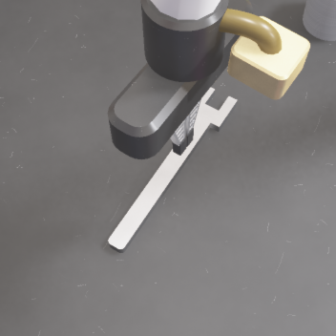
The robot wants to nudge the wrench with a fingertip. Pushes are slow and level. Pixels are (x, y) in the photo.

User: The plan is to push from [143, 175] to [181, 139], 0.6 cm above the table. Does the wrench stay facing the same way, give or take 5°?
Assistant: Yes
